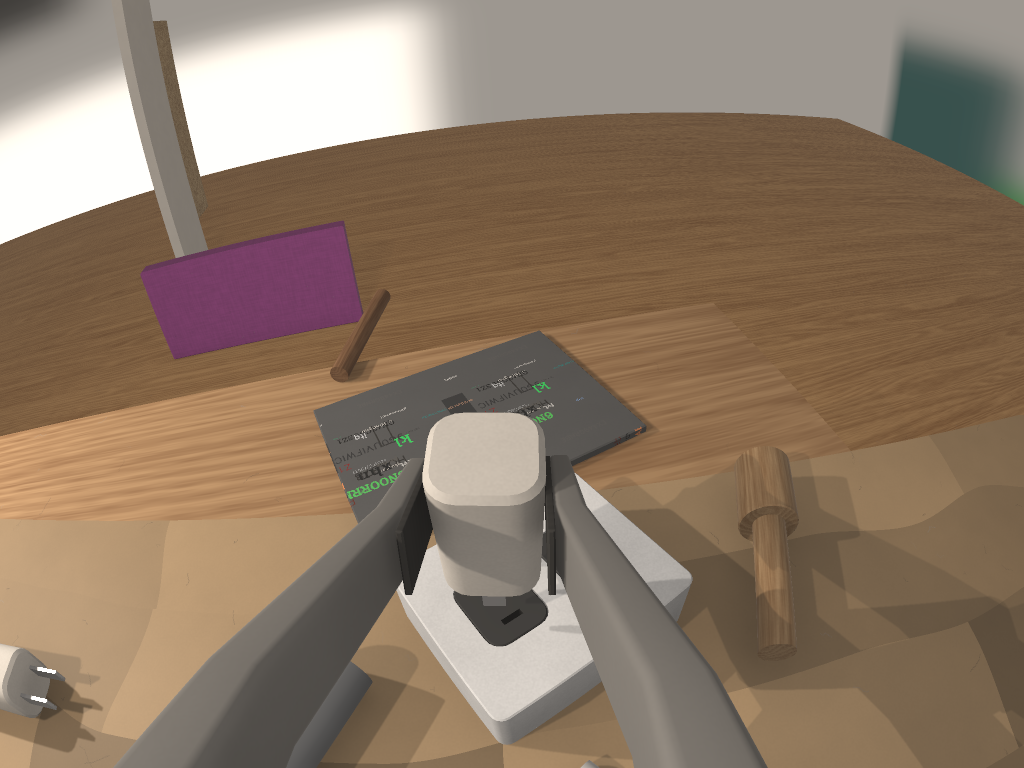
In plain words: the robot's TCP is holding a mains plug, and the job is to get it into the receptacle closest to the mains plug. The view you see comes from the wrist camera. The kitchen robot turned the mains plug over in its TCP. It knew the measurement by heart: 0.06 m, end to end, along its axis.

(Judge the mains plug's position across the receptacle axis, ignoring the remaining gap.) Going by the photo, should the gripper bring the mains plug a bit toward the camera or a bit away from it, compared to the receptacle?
A bit away from the camera, 0.7 mm.

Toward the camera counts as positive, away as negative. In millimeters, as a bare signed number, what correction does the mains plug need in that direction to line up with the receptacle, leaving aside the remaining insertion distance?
-0.7

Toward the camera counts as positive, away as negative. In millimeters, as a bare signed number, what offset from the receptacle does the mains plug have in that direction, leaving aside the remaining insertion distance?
0.7

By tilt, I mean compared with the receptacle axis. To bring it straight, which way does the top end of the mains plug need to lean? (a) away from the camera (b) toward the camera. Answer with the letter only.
a

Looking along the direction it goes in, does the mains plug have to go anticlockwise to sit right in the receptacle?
Yes

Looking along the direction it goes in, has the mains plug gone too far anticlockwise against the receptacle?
No

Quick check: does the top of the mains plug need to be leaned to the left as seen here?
Yes.
